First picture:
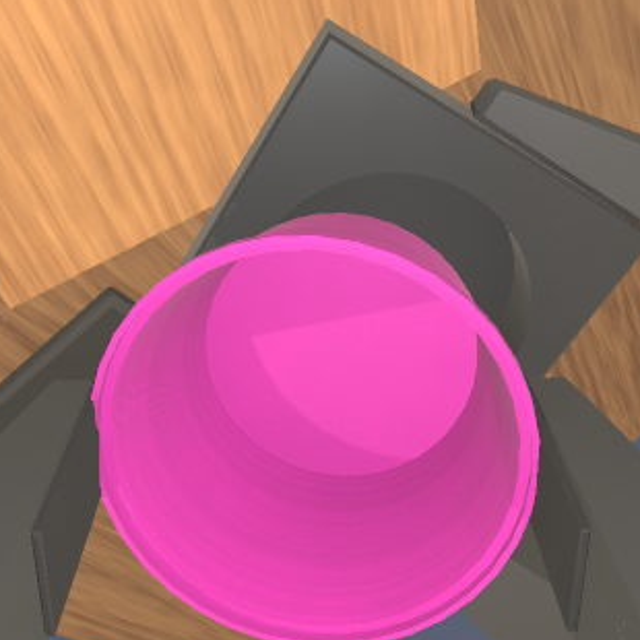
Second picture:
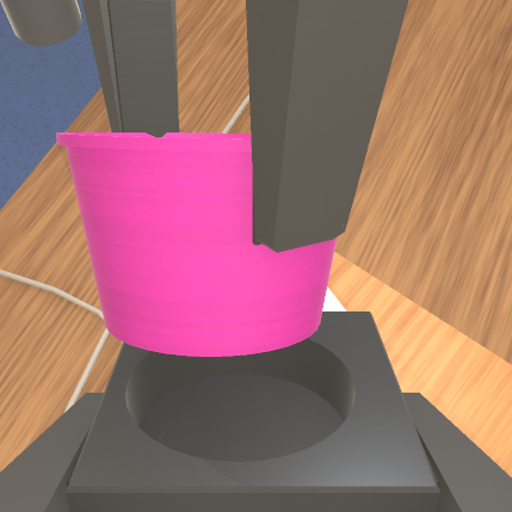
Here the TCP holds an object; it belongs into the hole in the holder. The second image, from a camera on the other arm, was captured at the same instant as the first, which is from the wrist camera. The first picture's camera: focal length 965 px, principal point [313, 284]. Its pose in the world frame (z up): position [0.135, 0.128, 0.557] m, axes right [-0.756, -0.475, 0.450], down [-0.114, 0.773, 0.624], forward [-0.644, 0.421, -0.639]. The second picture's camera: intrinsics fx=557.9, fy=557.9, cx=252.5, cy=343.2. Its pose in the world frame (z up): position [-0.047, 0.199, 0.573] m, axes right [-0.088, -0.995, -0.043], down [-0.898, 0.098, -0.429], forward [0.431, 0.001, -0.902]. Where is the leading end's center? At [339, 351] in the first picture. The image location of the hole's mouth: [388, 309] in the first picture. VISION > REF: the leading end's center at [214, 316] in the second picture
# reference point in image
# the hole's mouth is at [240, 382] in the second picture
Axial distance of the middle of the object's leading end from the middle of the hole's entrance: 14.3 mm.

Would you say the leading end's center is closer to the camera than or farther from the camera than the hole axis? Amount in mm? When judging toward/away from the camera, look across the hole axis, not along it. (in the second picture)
7.9 mm farther
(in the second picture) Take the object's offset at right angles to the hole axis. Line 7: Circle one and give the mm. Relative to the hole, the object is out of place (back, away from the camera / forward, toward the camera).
Back, away from the camera, 7.9 mm
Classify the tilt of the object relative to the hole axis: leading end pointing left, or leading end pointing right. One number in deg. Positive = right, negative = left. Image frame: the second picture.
-1.4
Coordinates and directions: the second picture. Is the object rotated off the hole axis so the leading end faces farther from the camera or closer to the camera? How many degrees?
9.9° closer
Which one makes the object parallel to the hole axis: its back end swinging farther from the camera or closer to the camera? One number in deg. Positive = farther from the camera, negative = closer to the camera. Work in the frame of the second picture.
-9.9
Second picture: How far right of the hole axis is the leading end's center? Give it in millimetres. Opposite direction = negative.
-6.0
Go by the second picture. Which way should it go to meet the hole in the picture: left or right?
Right
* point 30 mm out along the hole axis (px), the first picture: [401, 385]
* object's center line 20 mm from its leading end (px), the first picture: [325, 395]
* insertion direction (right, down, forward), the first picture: [-0.01, -0.39, 0.92]
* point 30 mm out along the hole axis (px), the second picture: [239, 268]
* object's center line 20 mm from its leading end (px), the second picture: [213, 233]
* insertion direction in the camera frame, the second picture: [0.00, 0.85, 0.52]
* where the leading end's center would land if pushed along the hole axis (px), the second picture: [216, 365]
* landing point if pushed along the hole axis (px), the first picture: [337, 317]
